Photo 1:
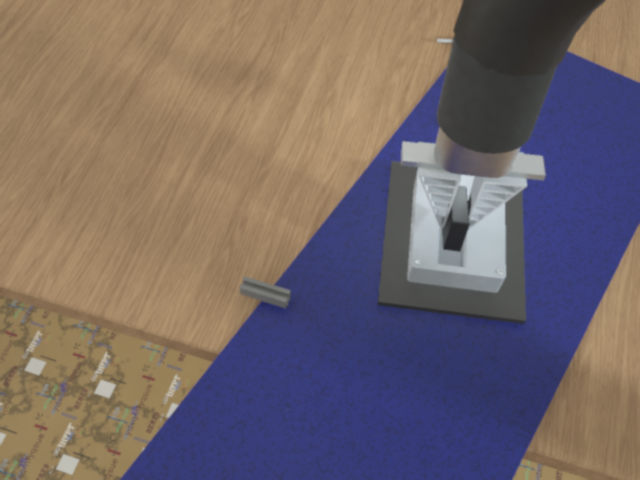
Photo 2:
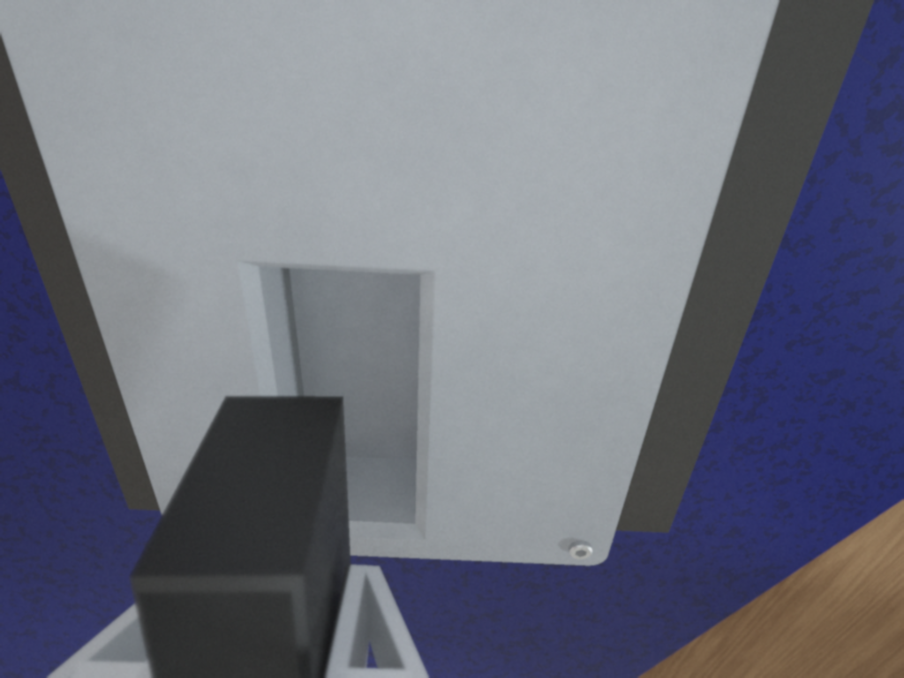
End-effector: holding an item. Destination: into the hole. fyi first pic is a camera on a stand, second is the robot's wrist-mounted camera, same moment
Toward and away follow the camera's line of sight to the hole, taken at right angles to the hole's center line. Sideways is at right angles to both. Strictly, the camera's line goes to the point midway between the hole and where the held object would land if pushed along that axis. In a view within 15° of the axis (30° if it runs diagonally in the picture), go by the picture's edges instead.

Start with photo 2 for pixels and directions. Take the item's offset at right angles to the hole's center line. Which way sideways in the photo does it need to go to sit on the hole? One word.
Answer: right
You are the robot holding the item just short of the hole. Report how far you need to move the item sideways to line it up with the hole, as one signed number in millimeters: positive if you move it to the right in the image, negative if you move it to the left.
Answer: +4 mm
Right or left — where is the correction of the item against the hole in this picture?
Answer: Right
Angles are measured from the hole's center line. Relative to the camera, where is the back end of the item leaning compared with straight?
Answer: Toward the camera
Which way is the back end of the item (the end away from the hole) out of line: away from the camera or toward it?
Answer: Toward it
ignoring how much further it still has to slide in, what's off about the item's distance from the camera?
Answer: it's too far
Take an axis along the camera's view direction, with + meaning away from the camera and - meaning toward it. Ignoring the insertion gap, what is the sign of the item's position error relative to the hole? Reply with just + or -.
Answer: +
